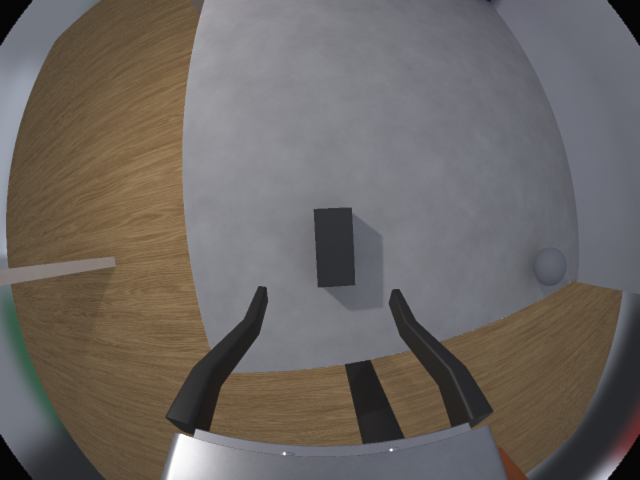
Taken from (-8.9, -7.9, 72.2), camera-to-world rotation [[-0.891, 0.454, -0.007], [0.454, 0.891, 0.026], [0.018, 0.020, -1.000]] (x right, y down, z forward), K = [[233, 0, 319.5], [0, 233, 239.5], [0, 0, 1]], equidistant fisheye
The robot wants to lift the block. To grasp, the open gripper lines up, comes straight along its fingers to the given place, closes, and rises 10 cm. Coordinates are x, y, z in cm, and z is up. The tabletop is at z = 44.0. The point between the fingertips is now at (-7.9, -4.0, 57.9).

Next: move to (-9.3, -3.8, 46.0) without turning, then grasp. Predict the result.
It's held firmly, and lifts cleanly.
